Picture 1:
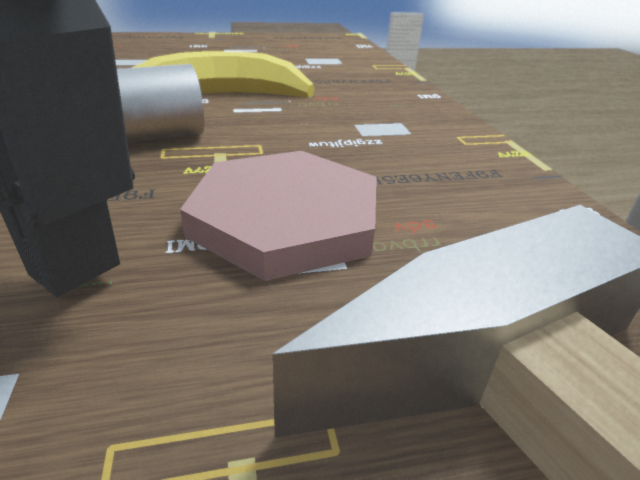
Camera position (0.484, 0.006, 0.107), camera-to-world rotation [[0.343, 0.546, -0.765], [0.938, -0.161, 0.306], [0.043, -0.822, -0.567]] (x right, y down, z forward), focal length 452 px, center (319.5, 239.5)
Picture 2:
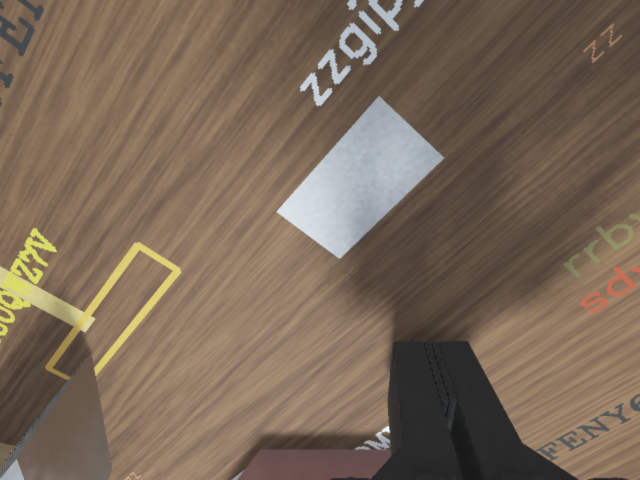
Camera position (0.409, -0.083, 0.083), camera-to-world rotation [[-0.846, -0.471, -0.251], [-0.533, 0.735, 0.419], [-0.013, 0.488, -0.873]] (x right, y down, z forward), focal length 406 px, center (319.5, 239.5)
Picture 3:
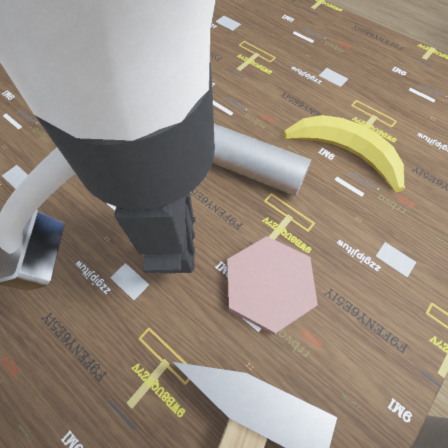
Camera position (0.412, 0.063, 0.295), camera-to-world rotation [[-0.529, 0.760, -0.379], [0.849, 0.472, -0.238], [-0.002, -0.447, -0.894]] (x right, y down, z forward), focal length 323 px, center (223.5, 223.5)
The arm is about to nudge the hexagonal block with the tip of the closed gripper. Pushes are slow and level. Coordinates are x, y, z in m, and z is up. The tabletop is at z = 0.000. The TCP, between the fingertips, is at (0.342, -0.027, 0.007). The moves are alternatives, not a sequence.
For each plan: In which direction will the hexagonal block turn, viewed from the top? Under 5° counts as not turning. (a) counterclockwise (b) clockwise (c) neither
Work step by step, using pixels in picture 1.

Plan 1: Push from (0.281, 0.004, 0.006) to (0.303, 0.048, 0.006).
Center of mass: (286, 205)
Path: (158, 181) to (262, 191)
Looking along the push, its line passes 0.011 m left of the center of mass.
Pushing on the left turns it clockwise.
Answer: b

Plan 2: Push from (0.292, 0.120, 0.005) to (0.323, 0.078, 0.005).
Center of mass: (286, 205)
Path: (389, 164) to (338, 203)
Looking along the push, its line passes 0.017 m left of the center of mass.
Pushing on the left turns it clockwise.
Answer: b

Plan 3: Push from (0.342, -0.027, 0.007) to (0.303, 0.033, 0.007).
Center of mass: (286, 205)
Path: (75, 268) to (229, 192)
Looking along the push, its line passes 0.026 m left of the center of mass.
Pushing on the left turns it clockwise.
Answer: b

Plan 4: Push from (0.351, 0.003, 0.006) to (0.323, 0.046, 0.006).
Center of mass: (286, 205)
Path: (170, 271) to (269, 212)
Looking along the push, its line passes 0.002 m left of the center of mass.
That leaves almost no lever to turn it.
Answer: c

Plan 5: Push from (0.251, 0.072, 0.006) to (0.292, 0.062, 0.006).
Center of mass: (286, 205)
Path: (281, 141) to (284, 176)
The line of the push goes through the center of mass.
That leaves almost no lever to turn it.
Answer: c

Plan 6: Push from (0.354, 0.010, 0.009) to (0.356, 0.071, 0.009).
Center of mass: (286, 205)
Path: (190, 267) to (354, 240)
Looking along the push, its line passes 0.036 m right of the center of mass.
Pushing on the right turns it counterclockwise.
Answer: a
